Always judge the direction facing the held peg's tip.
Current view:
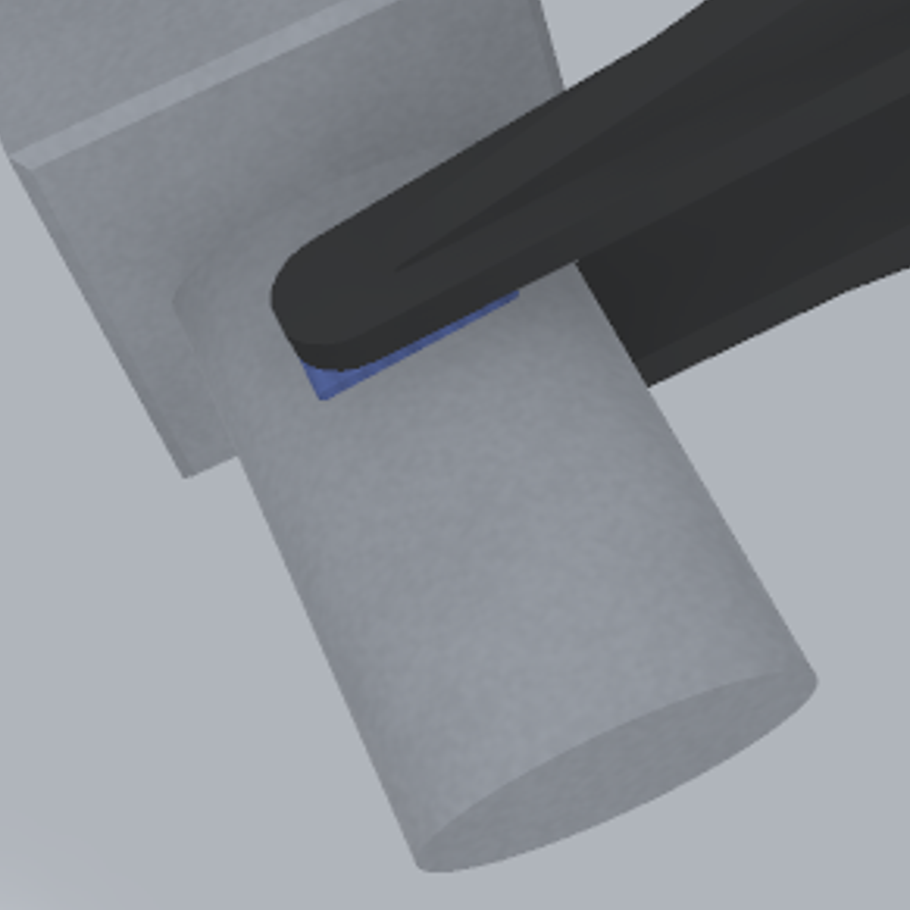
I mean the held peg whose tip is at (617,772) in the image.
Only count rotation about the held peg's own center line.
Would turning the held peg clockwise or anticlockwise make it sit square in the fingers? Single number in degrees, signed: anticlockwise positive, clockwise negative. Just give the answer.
5

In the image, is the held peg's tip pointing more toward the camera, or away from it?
Toward
